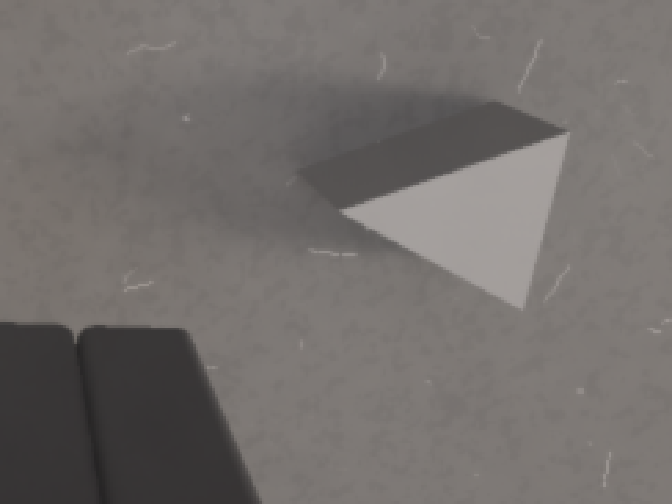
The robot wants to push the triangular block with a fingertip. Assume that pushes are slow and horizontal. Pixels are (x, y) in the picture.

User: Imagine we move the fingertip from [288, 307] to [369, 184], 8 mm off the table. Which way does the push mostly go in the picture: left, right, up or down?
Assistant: up

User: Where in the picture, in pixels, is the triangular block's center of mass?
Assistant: [444, 197]

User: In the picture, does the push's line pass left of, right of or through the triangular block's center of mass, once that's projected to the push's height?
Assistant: Left of it

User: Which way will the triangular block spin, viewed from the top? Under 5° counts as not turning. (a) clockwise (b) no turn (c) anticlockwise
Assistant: a
